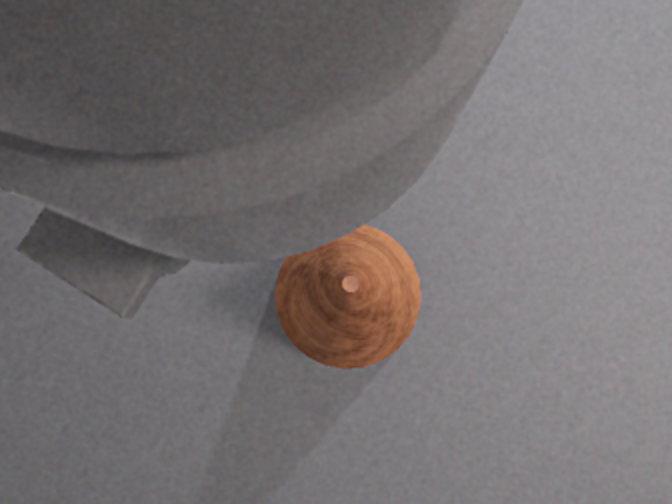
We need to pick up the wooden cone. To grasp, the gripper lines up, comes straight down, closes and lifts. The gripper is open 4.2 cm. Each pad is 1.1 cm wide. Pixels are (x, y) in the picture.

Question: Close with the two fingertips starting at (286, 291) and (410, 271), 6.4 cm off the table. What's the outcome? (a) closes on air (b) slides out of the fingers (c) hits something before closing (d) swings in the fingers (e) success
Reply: e
